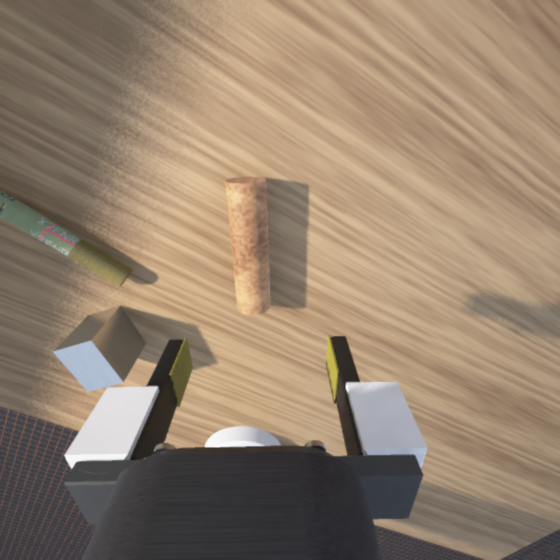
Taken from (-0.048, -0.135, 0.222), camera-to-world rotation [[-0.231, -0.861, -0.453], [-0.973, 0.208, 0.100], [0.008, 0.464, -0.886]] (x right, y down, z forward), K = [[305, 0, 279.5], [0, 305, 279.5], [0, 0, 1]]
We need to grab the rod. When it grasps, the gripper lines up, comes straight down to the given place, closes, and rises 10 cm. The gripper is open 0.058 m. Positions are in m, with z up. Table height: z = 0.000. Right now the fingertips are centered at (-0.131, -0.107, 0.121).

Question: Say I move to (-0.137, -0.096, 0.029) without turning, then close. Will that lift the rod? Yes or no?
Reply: No

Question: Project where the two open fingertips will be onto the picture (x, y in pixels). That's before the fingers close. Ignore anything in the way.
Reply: (211, 273) and (293, 272)

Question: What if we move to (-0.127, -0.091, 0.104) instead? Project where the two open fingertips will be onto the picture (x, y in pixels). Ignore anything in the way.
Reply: (163, 329) and (286, 326)

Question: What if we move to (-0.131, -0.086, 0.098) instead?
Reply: (161, 328) and (277, 326)
